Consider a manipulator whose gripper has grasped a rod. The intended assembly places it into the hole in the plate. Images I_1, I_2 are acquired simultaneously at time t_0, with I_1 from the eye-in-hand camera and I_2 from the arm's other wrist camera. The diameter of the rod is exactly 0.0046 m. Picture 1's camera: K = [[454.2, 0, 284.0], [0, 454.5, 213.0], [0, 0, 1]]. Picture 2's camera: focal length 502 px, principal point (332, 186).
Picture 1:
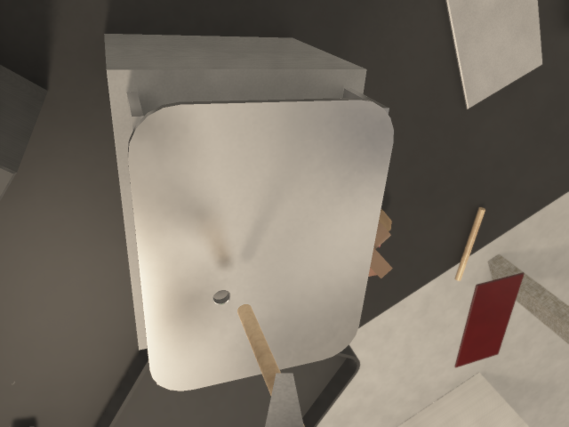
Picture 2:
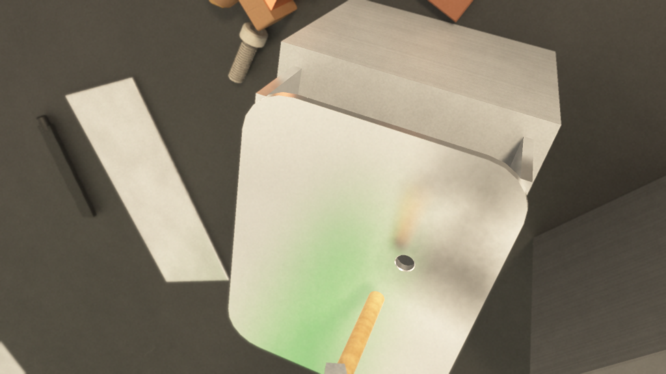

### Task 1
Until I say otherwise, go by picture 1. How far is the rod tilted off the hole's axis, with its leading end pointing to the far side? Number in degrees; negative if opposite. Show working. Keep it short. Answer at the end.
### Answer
If it were straight, the rod would be seen about 43° from end-on
It's seen about 45° from end-on
Its rear end leans 45 - 43 = 2° to the far side, so its leading end points to the near side
Answer: -2
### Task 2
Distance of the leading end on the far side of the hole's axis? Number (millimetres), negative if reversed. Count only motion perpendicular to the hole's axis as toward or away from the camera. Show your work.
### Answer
Picture 1: leading end at (244, 309), hole at (221, 297)
Picture 2: leading end at (376, 297), hole at (404, 263)
Let g be the gap along the axis, d the offset away from picture 1's camera, and s the offset to the right in picture 1
s ≈ 5.2 mm
In picture 1 it looks 6.0 mm out along the axis: 0.65 g + 0.76 d - 0.02 s = 6.0
In picture 2 it looks 11.8 mm out along the axis: 0.65 g - 0.73 d + 0.23 s = 11.8
Solving: g = 12.9 mm, d = -3.0 mm
Answer: -3.0
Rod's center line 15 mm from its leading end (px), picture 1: (259, 345)
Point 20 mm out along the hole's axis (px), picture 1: (236, 338)
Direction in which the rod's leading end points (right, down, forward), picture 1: [-0.35, -0.49, 0.79]
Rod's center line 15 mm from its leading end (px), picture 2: (360, 334)
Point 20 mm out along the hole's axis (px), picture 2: (388, 309)
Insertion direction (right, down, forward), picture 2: [0.34, -0.49, 0.80]
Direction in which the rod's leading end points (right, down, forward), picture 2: [0.35, -0.45, 0.82]
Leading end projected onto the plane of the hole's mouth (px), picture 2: (388, 269)
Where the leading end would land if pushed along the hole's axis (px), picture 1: (234, 284)
